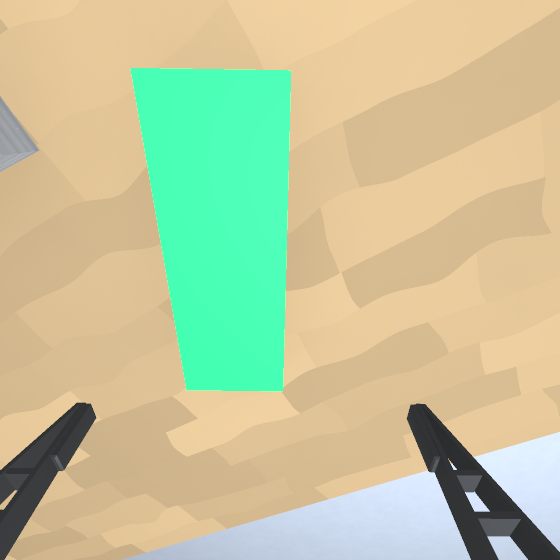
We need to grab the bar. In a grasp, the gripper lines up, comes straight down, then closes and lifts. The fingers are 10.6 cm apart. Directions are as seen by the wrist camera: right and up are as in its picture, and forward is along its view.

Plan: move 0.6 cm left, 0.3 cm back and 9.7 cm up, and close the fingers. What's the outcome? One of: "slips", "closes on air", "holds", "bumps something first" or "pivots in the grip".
holds

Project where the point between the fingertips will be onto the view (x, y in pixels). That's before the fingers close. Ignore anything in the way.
[232, 118]

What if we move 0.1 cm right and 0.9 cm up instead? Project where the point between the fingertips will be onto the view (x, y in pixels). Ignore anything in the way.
[254, 383]

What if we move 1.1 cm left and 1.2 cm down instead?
[218, 445]

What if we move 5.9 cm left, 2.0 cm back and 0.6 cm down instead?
[26, 463]
